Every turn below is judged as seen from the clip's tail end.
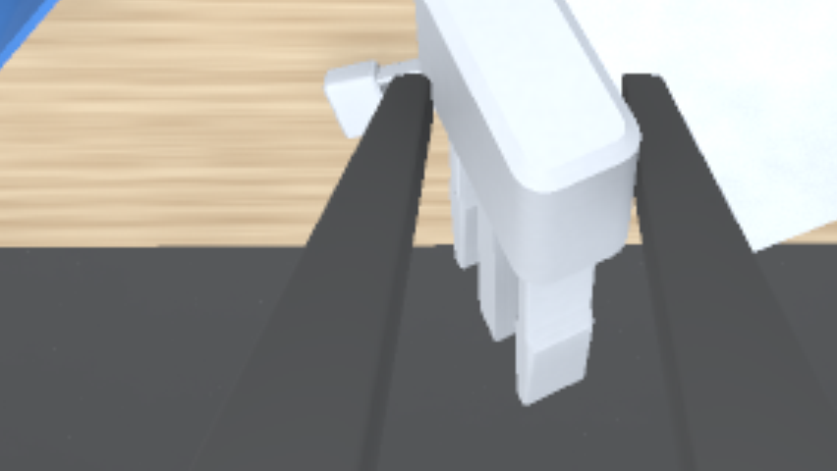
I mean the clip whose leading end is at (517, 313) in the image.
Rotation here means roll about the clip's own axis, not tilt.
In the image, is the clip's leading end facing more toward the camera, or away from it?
Away
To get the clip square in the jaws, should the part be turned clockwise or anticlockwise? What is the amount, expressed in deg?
Clockwise, 25 degrees
